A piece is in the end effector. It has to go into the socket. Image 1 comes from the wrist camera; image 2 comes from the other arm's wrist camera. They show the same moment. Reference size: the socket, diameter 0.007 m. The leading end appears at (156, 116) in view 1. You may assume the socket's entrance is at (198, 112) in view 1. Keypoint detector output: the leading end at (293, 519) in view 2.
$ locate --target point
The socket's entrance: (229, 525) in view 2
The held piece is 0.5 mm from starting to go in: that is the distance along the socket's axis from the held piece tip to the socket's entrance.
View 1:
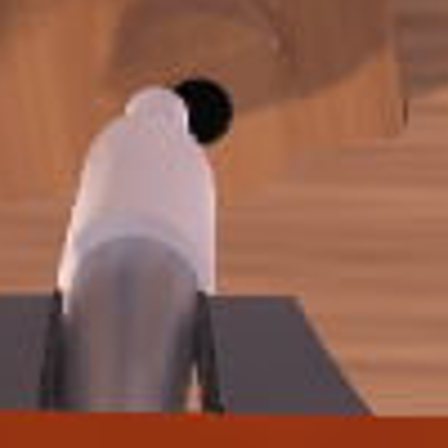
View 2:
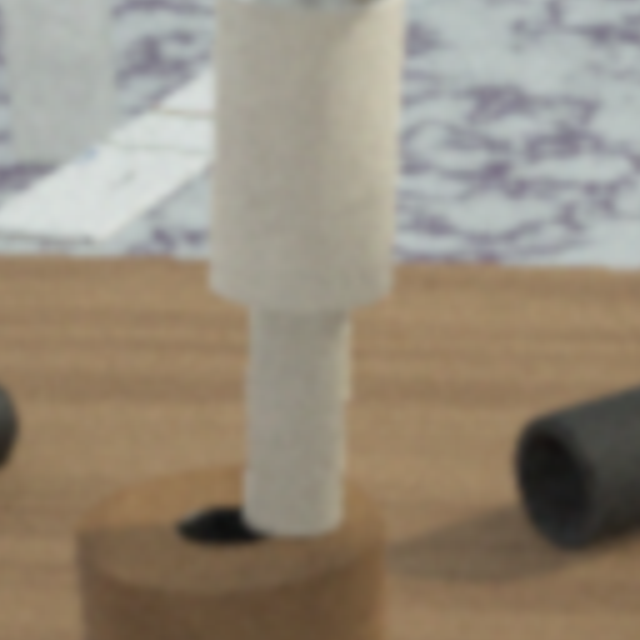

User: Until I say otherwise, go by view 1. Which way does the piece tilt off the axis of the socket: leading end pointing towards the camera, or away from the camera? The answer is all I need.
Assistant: Towards
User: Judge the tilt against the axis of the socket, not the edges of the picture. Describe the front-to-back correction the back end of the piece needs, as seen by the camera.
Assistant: Leaning toward the camera
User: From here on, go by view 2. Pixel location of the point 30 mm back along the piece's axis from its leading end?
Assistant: (306, 86)
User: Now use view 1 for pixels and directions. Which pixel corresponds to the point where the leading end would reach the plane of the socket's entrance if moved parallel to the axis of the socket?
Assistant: (156, 115)
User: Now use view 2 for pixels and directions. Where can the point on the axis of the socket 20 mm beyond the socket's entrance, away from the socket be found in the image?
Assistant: (210, 248)
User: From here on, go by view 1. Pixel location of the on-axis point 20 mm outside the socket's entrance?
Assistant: (210, 182)
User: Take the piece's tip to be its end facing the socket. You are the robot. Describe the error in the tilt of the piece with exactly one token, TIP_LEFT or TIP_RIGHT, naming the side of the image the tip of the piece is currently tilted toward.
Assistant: TIP_RIGHT
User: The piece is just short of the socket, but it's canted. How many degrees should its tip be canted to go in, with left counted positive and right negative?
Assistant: +4.3°
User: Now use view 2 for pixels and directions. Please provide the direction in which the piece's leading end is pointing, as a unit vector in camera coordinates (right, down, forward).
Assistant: [-0.05, 0.93, 0.36]
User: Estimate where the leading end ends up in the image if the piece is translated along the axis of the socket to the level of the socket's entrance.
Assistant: (293, 525)
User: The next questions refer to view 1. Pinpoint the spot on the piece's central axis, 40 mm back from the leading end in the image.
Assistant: (132, 327)
